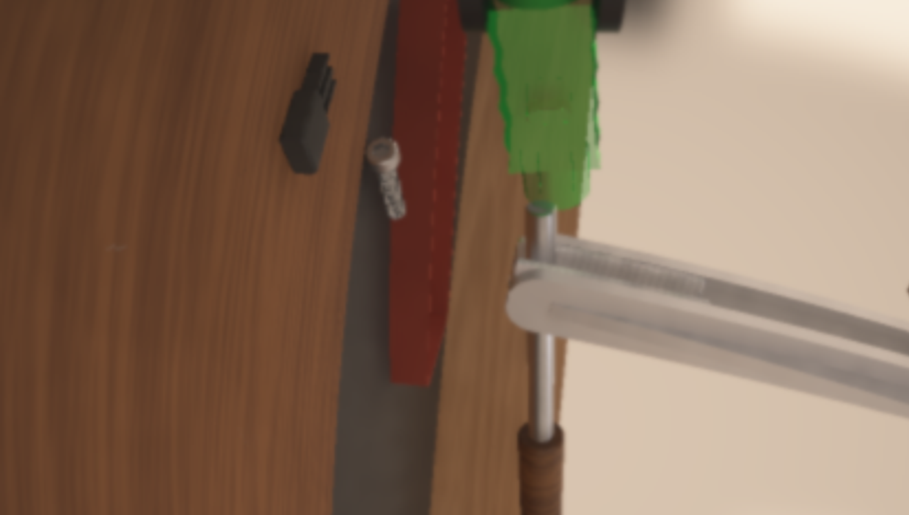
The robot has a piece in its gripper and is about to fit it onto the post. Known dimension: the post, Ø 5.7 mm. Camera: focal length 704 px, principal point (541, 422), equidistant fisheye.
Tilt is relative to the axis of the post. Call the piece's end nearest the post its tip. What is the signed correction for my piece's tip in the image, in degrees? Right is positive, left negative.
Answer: -4°
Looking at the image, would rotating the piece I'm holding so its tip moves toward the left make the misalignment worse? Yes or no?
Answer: No
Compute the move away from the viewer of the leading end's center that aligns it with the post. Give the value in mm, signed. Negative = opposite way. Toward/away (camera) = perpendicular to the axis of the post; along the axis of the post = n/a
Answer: 0.1
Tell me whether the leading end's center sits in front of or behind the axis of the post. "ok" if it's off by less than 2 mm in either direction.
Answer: ok
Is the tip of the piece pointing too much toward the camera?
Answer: No
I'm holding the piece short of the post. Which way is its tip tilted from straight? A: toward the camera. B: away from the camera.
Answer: B
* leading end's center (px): (557, 188)
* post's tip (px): (540, 206)
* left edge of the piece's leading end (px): (524, 190)
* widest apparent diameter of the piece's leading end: 66 px
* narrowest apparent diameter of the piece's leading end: 44 px
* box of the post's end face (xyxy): [525, 199, 556, 214]
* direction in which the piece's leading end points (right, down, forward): [0.07, 0.47, 0.88]
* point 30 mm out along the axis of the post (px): (540, 44)
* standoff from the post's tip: 3.7 mm
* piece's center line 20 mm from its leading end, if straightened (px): (558, 81)
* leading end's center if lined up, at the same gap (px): (540, 188)
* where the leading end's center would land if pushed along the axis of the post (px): (557, 207)
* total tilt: 16 deg
